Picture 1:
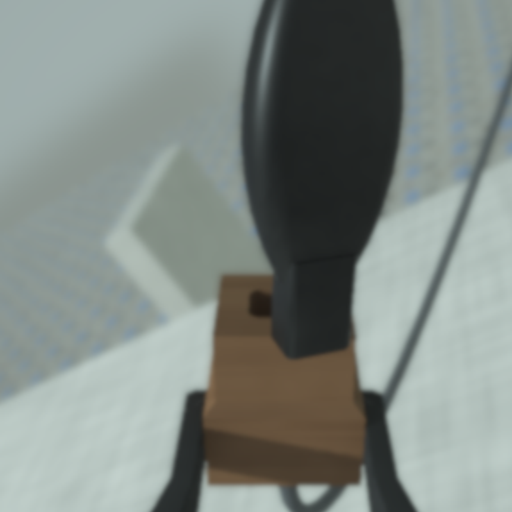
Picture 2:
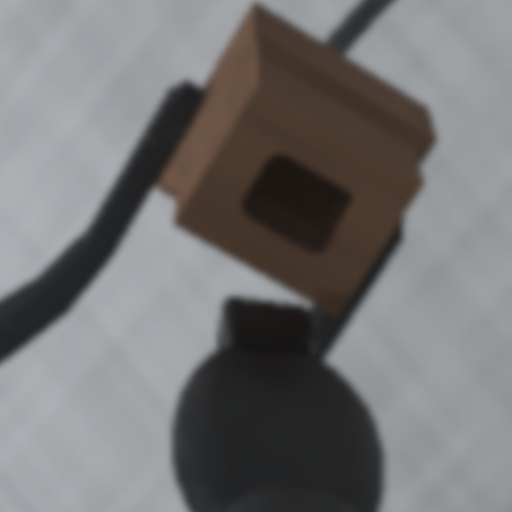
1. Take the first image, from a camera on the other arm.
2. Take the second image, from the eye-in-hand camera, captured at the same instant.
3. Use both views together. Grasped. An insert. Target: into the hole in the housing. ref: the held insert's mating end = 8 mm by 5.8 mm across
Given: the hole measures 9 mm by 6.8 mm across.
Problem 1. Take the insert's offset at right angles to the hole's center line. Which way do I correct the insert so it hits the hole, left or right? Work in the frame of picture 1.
left
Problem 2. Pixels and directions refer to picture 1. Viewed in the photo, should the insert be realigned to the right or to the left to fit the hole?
Left
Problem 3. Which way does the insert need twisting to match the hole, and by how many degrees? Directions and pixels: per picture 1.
Clockwise, 22°
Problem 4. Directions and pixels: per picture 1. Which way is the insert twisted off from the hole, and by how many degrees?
Counterclockwise, 22°
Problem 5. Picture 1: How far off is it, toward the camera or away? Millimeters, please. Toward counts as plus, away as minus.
+11.1 mm
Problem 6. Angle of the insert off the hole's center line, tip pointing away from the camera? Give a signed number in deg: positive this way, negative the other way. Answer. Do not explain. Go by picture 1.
-2
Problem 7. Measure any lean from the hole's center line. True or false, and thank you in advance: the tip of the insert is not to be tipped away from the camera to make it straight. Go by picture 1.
False
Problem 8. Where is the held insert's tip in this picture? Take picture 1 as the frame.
(310, 342)
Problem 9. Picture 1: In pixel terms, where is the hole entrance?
(284, 303)
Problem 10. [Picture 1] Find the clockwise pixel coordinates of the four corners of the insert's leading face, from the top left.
(268, 335), (331, 324), (353, 349), (287, 362)
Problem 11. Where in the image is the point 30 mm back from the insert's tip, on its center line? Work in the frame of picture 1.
(325, 76)
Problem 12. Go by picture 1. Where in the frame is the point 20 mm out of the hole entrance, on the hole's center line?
(284, 153)
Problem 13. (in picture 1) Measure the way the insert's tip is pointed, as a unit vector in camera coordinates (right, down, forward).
[-0.03, 0.90, 0.44]
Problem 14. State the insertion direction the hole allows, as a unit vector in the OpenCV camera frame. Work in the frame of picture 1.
[0.00, 0.88, 0.48]
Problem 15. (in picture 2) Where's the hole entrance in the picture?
(298, 204)
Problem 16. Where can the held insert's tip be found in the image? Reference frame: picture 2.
(262, 327)
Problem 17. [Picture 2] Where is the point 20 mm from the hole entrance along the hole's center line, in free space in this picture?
(301, 288)
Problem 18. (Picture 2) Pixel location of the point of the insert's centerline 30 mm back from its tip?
(280, 475)
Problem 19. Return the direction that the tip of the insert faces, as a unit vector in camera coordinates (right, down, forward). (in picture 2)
[-0.11, -0.44, 0.89]
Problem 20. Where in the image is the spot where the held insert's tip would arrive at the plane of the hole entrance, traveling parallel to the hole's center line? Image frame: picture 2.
(262, 320)
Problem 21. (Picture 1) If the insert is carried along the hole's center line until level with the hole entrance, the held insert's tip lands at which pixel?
(310, 354)
